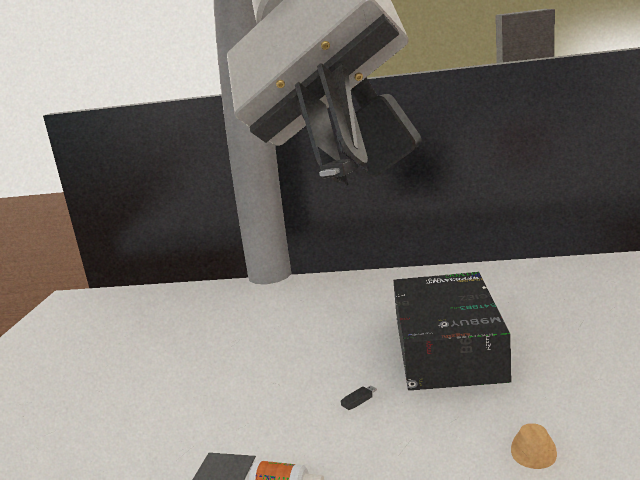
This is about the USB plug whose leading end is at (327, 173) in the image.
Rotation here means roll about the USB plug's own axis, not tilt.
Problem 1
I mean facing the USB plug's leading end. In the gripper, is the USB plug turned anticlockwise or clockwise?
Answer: Clockwise
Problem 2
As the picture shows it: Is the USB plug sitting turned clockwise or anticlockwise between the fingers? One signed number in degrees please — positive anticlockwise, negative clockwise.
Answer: -28
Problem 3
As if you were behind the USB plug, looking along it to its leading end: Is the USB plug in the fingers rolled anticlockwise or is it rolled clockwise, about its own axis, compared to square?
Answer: Anticlockwise
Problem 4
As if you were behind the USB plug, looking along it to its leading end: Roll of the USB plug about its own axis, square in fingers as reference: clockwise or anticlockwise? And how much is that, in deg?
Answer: Anticlockwise, 28°
